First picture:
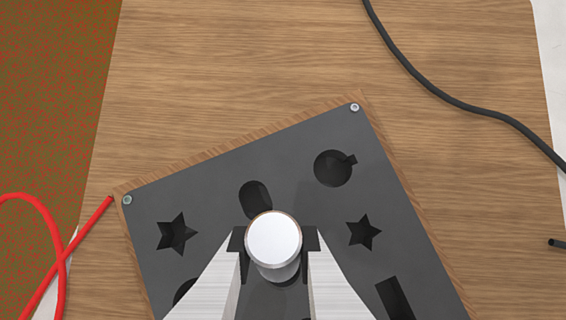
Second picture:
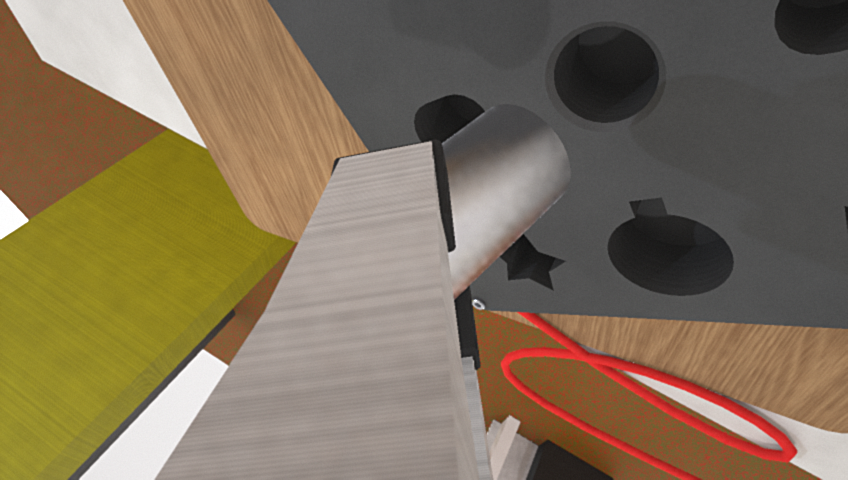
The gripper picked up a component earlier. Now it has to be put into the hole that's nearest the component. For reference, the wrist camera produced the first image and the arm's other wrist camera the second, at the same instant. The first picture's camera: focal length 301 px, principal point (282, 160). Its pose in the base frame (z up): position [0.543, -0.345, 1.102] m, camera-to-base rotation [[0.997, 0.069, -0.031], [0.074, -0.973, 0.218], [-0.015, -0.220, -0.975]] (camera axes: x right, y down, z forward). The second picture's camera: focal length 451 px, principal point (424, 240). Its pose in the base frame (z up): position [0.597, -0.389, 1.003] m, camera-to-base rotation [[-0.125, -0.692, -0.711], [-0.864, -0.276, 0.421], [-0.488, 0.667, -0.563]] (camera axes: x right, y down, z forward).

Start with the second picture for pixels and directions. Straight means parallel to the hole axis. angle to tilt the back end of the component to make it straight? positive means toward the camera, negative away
+8°
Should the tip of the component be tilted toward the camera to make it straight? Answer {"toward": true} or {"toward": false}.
{"toward": false}
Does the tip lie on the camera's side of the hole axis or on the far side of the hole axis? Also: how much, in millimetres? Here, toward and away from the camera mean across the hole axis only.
5 mm to the far side
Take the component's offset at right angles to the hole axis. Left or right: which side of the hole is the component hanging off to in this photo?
left
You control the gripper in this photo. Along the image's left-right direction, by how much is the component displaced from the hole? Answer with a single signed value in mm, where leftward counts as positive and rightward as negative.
+6 mm
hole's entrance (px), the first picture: (282, 267)
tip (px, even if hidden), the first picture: (278, 259)
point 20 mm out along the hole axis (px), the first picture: (281, 272)
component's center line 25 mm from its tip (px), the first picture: (275, 250)
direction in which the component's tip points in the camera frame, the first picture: [0.03, 0.47, 0.88]
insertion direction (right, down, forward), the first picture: [0.01, 0.22, 0.98]
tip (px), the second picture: (524, 153)
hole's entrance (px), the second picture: (601, 81)
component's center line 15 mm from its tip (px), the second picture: (478, 192)
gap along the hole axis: 30 mm
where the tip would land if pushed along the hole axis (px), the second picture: (567, 86)
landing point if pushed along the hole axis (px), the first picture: (279, 255)
